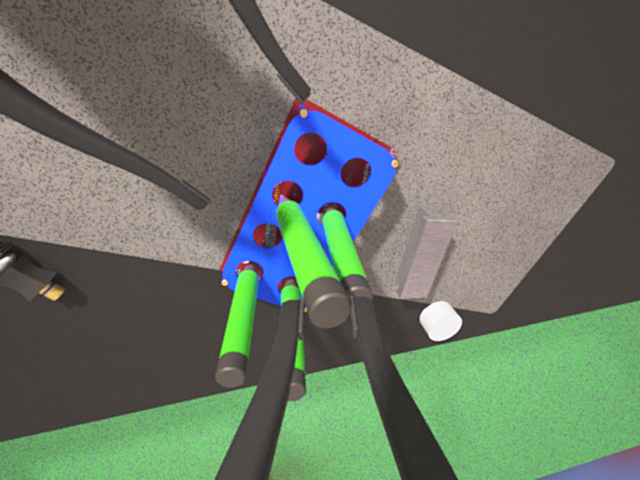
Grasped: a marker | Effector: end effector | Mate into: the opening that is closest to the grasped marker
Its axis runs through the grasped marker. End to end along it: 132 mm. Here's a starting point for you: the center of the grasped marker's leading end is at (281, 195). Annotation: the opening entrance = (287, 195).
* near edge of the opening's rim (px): (288, 180)
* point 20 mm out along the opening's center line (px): (288, 205)
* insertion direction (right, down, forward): [-0.11, -0.48, 0.87]
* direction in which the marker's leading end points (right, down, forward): [-0.27, -0.46, 0.85]
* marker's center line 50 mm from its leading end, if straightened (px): (280, 225)
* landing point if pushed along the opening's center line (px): (281, 190)
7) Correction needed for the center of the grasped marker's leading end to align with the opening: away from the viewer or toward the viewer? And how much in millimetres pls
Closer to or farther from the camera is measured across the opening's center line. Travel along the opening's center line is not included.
away, 3.9 mm
